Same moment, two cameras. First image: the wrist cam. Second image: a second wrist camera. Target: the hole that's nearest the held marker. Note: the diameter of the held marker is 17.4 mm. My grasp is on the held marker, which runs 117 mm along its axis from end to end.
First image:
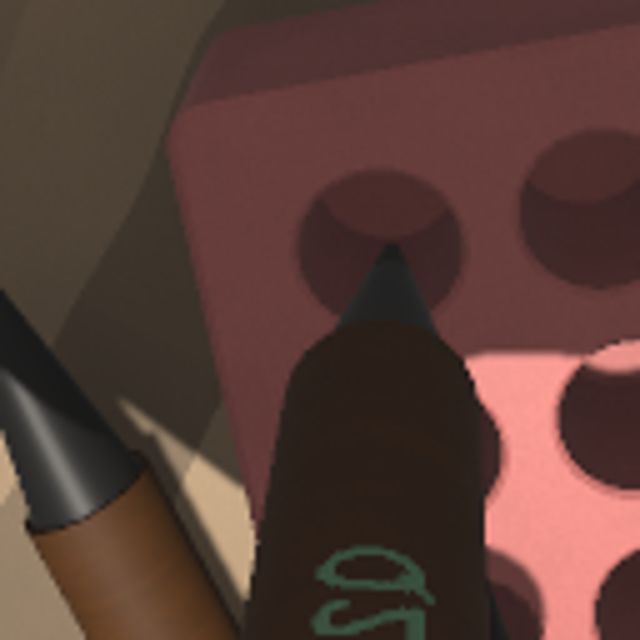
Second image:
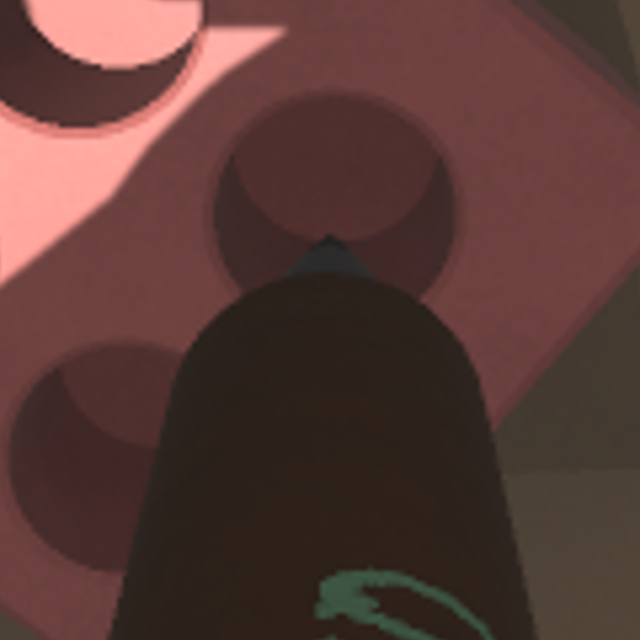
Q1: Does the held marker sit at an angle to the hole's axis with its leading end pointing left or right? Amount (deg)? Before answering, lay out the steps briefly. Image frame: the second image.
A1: Leading end at [329, 247]
50 mm back along its center line: [325, 488]
If it were straight, that would be at [325, 488]
The difference has a component of 0.0 px left
At about 20.03 px/mm, that's 0.0 / 20.03 = 0.0 mm
Its rear end leans asin(0.0 / 50) = 0° that way
So: 0 degrees
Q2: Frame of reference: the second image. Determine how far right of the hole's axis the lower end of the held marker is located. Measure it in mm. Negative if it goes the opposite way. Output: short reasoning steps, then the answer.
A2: Leading end at [329, 247], hole at [335, 218]
Gap along the axis ≈ 1.8 mm
Pushed straight in, it lands at [330, 241]
Its miss has a component of 5.1 px left
Scale that way ≈ 13.46 px/mm
Offset = 5.1 / 13.46 = 0.4 mm
So: -0.4
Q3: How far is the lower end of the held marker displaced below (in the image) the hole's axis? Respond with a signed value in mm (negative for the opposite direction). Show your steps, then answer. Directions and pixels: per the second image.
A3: Leading end at [329, 247], hole at [335, 218]
Gap along the axis ≈ 1.8 mm
Pushed straight in, it lands at [330, 241]
Its miss has a component of 22.7 px down in the image
Scale that way ≈ 13.14 px/mm
Offset = 22.7 / 13.14 = 1.7 mm
So: 1.7
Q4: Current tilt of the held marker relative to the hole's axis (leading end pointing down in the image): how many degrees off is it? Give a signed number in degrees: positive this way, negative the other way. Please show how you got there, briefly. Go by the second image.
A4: Leading end at [329, 247]
50 mm back along its center line: [325, 488]
If it were straight, that would be at [325, 488]
The difference has a component of 0.0 px down in the image
At about 19.17 px/mm, that's 0.0 / 19.17 = 0.0 mm
Its rear end leans asin(0.0 / 50) = 0° that way
So: 0
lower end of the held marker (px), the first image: [392, 249]
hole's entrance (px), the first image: [380, 253]
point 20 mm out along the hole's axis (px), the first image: [374, 323]
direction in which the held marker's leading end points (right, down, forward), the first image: [0.00, -0.22, 0.98]
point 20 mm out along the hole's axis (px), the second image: [334, 288]
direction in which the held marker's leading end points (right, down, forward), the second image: [-0.02, -0.15, 0.99]
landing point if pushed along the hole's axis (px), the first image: [392, 243]
